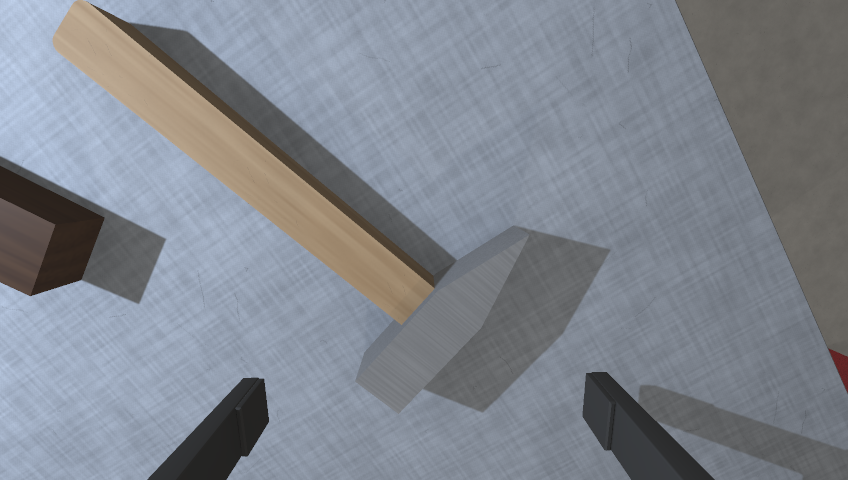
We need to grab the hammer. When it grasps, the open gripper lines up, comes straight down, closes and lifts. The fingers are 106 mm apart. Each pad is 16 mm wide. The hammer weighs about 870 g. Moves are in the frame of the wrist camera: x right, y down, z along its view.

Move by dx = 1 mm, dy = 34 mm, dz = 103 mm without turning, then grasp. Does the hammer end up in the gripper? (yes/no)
no

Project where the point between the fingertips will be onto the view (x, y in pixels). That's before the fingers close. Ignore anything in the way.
(427, 376)
